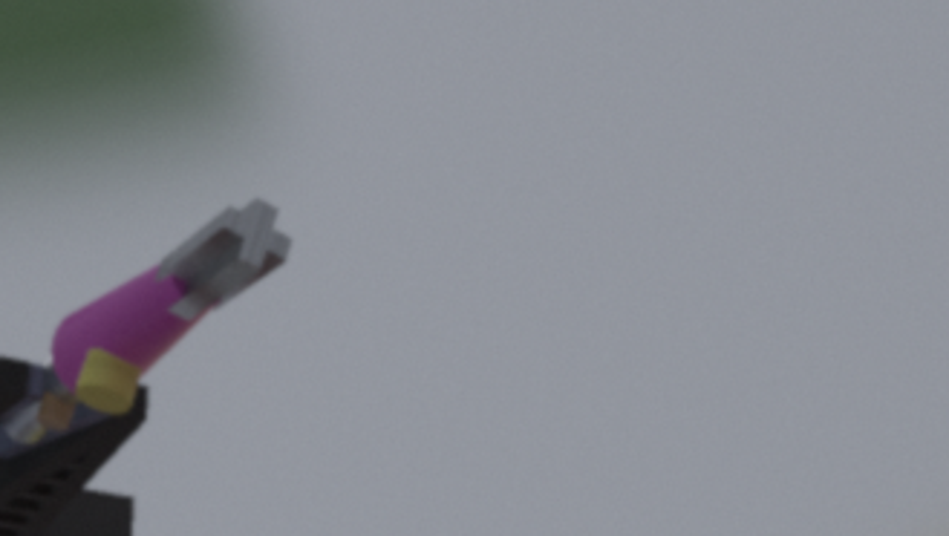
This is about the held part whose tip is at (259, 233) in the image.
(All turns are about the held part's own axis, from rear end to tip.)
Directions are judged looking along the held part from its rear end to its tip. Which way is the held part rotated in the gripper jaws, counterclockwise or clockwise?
Counterclockwise

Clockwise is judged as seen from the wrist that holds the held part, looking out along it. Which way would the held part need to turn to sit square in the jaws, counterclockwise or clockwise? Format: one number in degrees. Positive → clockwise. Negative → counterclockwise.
16

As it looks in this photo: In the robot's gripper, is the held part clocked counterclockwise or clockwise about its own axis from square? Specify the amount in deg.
Clockwise, 16°
